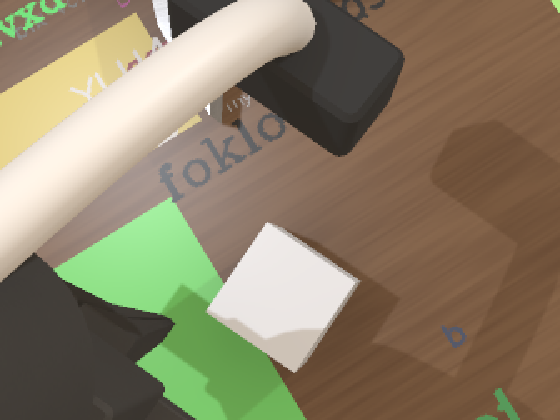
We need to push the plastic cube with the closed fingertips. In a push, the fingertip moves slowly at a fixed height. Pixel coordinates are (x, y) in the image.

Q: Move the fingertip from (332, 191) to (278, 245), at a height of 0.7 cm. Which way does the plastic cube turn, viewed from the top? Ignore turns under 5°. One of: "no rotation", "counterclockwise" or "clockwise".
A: counterclockwise
